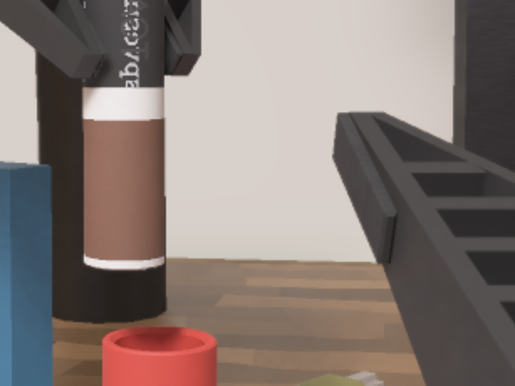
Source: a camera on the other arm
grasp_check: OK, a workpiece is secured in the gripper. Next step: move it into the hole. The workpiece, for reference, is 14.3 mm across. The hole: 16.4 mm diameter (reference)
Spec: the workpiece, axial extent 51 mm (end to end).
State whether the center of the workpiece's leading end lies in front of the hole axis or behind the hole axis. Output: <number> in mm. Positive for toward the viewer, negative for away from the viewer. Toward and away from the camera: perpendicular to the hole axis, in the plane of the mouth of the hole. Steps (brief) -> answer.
Lower end at x=124, y=263, hole at x=159, y=338
Gap along the axis ≈ 14.6 mm
Pushed straight in, it lands at x=124, y=344
Its miss has a component of 6.1 px toward the viewer
Scale that way ≈ 1.37 px/mm
Offset = 6.1 / 1.37 = 4.5 mm
=> 4.5
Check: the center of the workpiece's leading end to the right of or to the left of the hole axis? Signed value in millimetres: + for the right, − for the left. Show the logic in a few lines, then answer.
Lower end at x=124, y=263, hole at x=159, y=338
Gap along the axis ≈ 14.6 mm
Pushed straight in, it lands at x=124, y=344
Its miss has a component of 34.8 px to the left
Scale that way ≈ 5.56 px/mm
Offset = 34.8 / 5.56 = 6.3 mm
=> -6.3
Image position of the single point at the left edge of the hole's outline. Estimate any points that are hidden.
x=114, y=338
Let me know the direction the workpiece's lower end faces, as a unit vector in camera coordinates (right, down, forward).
[0.01, 1.00, 0.07]
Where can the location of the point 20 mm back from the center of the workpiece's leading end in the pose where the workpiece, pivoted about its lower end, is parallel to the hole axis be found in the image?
x=124, y=151
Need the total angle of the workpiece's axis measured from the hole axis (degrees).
0
